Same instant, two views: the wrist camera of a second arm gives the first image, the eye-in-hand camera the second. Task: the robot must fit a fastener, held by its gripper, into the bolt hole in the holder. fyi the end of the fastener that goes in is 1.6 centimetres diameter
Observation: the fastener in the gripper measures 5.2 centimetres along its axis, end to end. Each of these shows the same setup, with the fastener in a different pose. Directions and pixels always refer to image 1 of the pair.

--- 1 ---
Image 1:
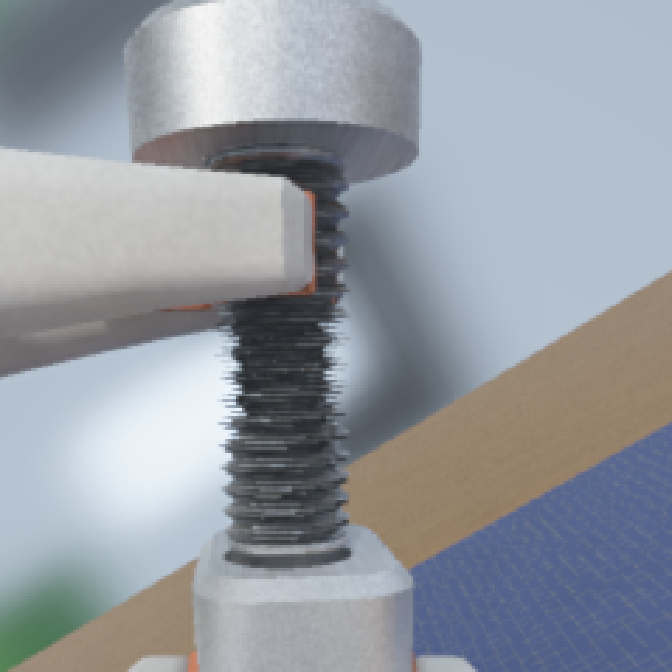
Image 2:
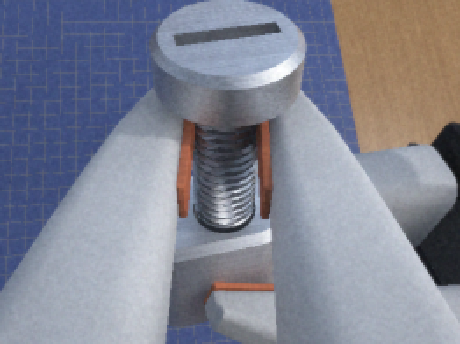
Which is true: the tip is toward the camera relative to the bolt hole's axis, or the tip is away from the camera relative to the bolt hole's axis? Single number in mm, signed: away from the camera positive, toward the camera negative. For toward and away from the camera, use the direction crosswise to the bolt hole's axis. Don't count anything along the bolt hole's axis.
0.0

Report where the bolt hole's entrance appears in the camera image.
(288, 553)

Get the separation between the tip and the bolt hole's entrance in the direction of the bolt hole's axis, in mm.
1.2 mm

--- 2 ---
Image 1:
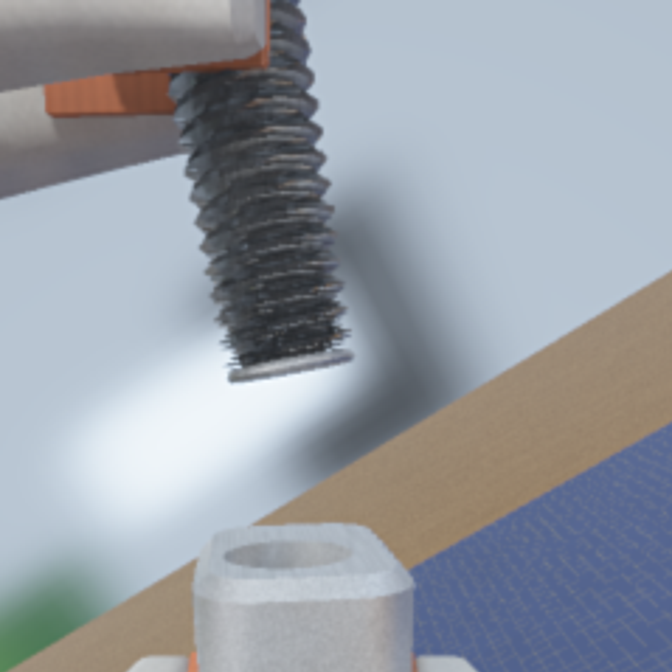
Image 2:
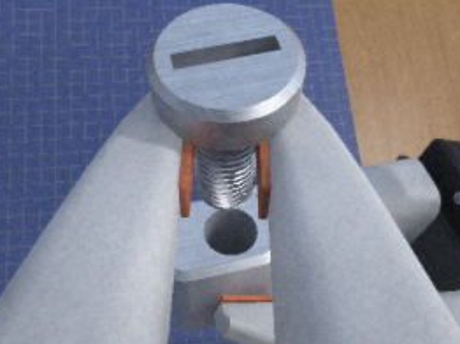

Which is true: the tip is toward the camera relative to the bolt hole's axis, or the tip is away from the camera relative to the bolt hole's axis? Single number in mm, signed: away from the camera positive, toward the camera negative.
1.7

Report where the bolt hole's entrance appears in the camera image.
(288, 553)

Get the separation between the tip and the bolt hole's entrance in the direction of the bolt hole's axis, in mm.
21.3 mm

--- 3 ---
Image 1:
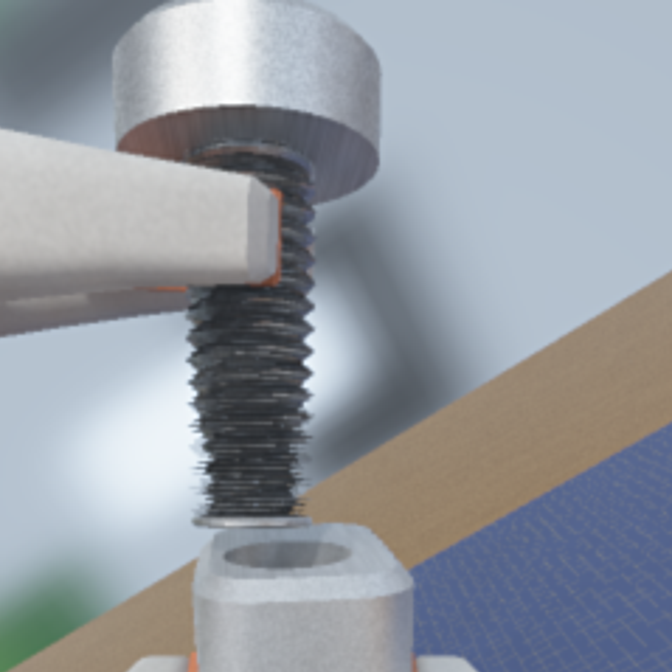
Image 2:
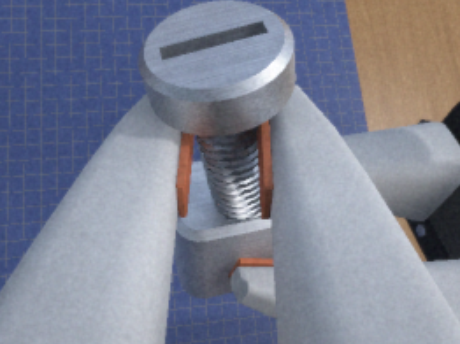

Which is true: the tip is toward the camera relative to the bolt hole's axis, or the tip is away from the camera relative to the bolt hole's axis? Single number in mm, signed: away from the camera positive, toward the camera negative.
3.1

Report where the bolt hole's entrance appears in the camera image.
(288, 553)

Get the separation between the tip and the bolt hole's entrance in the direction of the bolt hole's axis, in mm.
3.1 mm

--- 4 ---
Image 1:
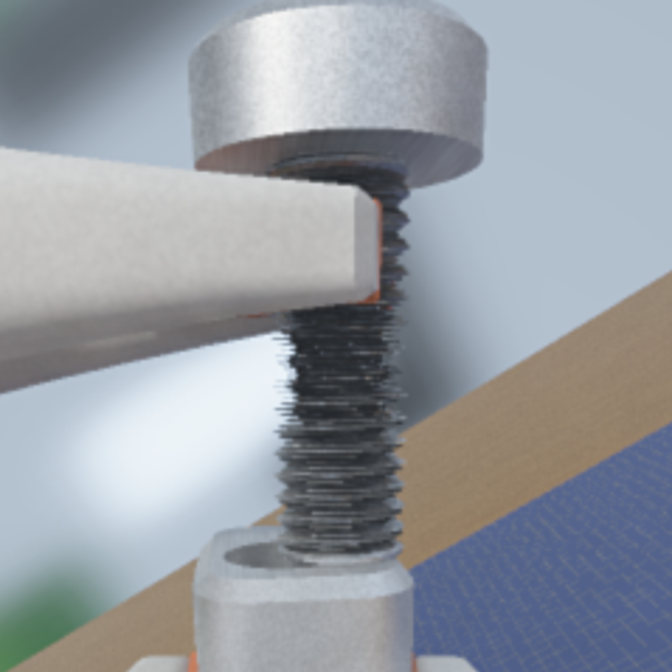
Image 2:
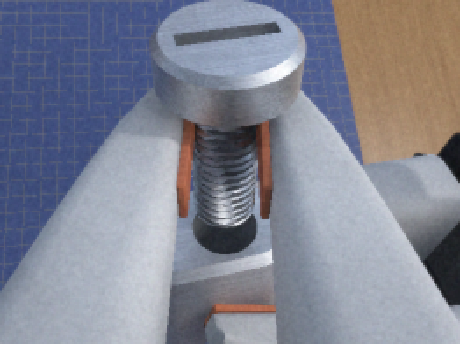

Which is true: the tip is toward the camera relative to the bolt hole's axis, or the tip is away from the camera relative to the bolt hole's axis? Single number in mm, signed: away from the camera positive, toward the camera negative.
-0.9

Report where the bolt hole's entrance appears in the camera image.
(288, 553)

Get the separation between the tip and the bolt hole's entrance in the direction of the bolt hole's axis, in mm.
0.2 mm

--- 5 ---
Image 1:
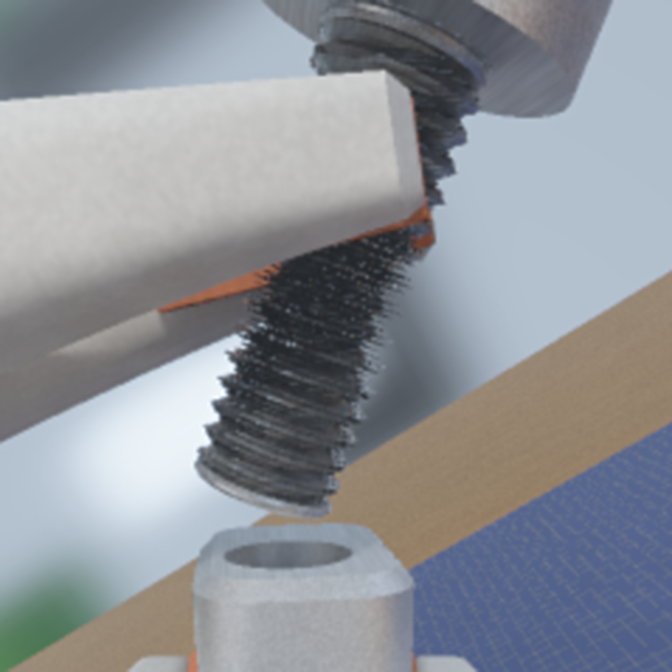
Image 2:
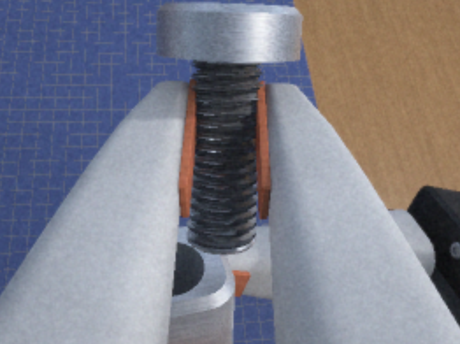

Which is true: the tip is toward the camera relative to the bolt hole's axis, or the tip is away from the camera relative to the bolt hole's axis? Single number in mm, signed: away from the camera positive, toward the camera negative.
-11.5

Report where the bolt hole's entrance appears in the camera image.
(288, 553)

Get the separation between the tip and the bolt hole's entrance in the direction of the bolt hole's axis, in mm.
9.5 mm

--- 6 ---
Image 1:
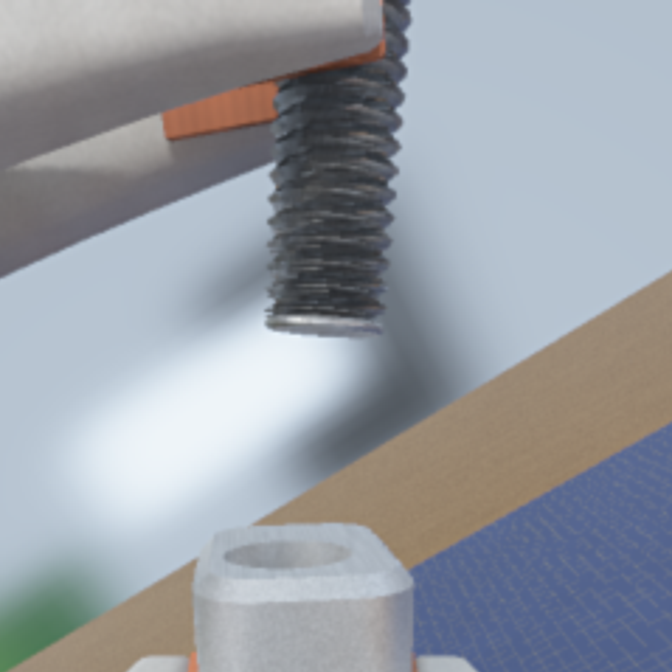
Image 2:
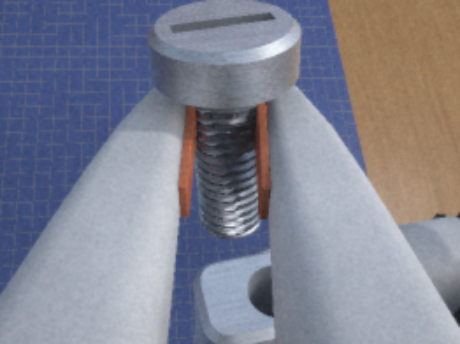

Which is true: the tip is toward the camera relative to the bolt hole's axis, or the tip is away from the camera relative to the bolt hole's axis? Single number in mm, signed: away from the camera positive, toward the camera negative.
12.5

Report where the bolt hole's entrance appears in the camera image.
(288, 553)

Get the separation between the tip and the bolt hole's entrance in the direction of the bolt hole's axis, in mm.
26.1 mm
